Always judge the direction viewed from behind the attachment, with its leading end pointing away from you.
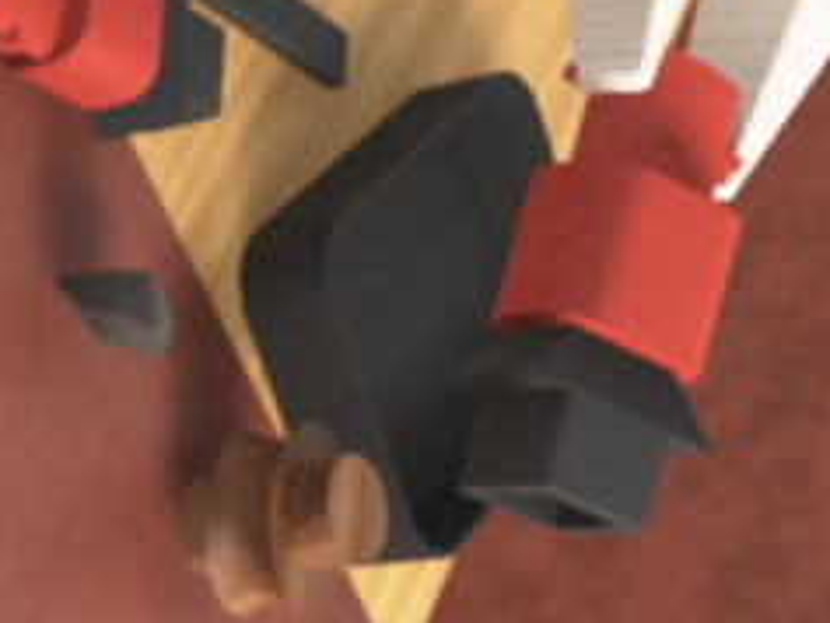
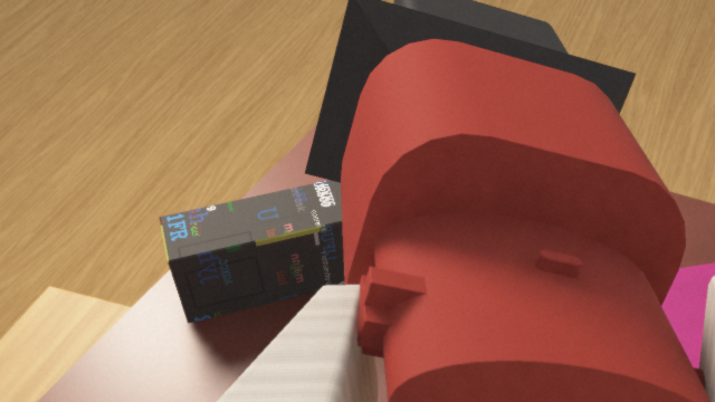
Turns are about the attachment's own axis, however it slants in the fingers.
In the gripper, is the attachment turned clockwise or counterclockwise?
Clockwise

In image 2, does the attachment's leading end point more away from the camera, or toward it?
Away

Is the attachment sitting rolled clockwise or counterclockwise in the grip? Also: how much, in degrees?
Clockwise, 20°
